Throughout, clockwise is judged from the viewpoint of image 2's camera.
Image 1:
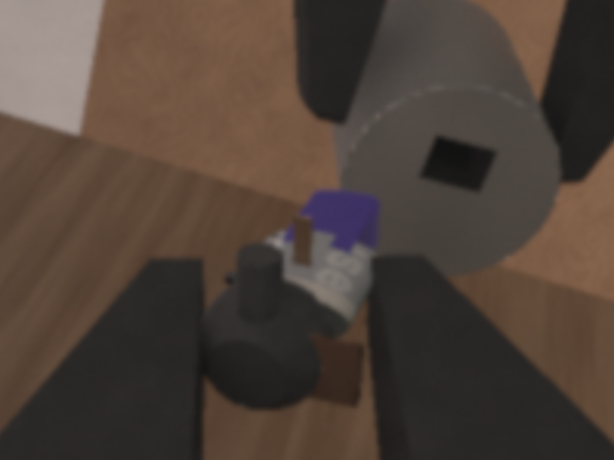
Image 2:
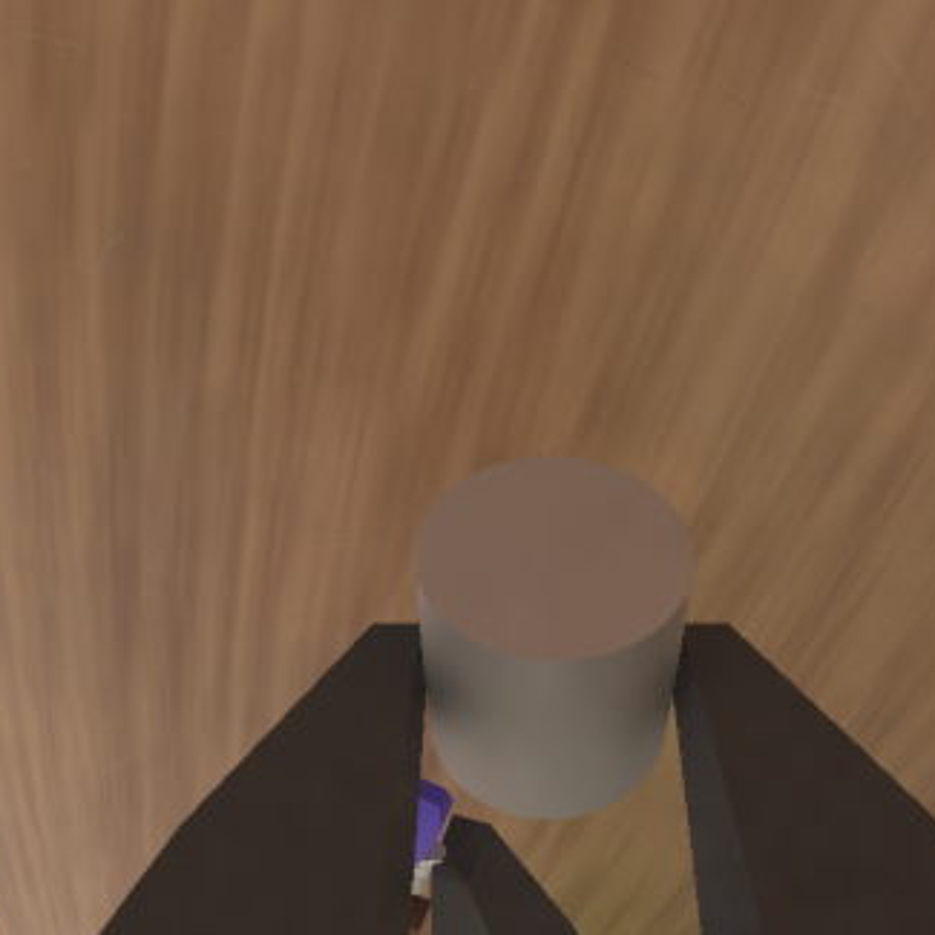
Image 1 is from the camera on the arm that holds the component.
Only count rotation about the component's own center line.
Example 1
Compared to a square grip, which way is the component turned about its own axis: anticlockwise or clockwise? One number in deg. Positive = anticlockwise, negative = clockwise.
1
